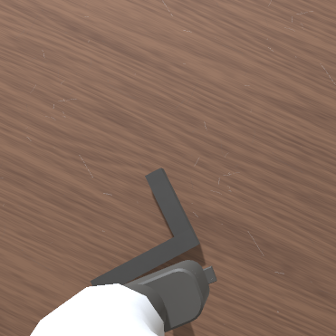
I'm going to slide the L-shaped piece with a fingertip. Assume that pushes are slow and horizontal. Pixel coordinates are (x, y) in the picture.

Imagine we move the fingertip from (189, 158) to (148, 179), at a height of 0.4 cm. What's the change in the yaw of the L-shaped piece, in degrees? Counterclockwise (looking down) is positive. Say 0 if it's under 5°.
17
